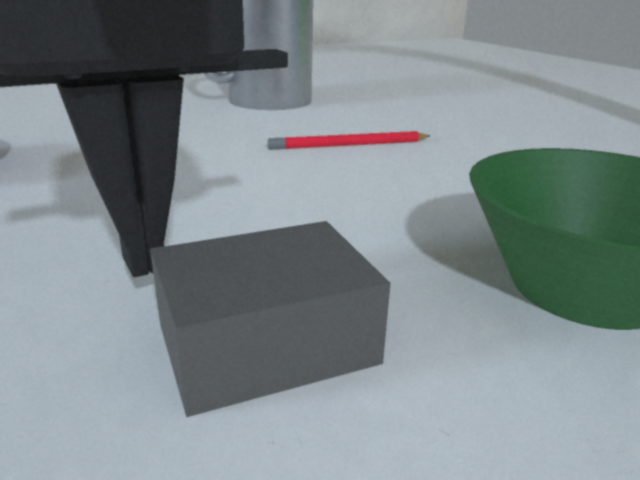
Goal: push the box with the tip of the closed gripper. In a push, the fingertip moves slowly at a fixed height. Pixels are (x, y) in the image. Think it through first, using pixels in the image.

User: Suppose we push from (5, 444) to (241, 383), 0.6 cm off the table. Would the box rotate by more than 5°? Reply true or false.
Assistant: Center of mass: (265, 305)
Looking along the push, its line passes 2.4 cm right of the center of mass.
Pushing on the right turns it counterclockwise.
Answer: true
